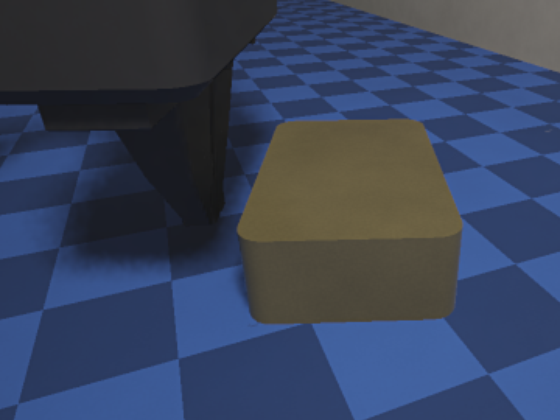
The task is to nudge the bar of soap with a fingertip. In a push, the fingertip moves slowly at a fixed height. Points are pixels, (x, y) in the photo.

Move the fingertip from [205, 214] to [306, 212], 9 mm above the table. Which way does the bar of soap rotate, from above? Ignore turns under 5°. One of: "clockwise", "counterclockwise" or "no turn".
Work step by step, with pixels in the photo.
In the photo, it goes mostly right.
The center of mass is at [351, 200]. Projected to the push's height, it's at [351, 210].
The push's line passes through the center of mass.
Pushing right, through the center of mass, slides it with almost no turn.
Answer: no turn
